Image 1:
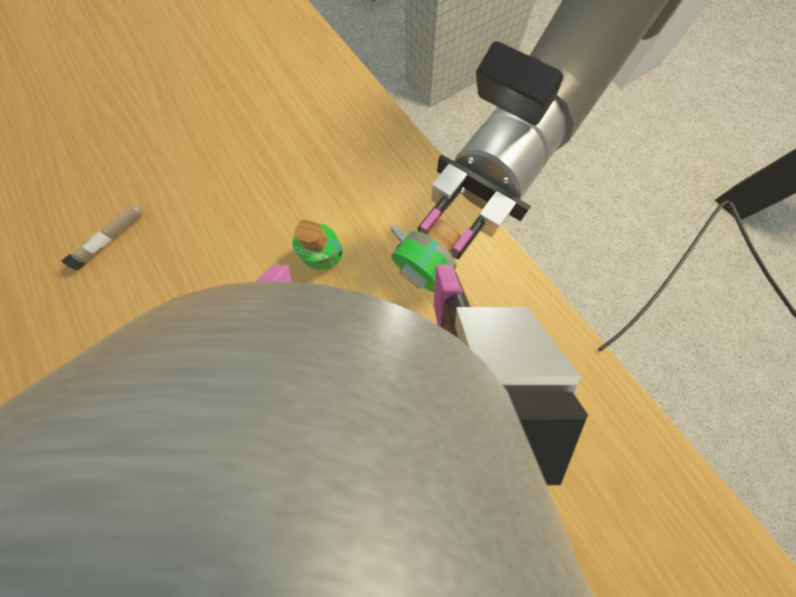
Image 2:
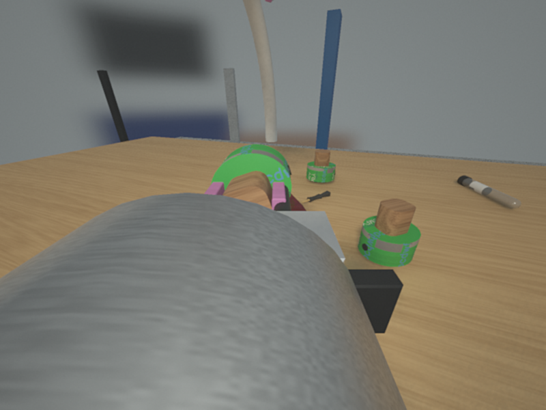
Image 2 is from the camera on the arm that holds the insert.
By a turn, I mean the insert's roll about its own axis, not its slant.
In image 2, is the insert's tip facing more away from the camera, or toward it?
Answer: away
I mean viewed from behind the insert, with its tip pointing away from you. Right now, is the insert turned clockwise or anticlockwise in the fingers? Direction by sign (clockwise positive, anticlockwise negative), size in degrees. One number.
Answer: -18.5
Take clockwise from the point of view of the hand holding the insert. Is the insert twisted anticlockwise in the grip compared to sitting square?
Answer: yes
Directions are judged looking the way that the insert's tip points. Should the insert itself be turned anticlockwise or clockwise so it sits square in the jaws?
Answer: clockwise
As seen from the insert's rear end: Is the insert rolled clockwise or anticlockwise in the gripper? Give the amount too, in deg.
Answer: 18.5 deg anticlockwise
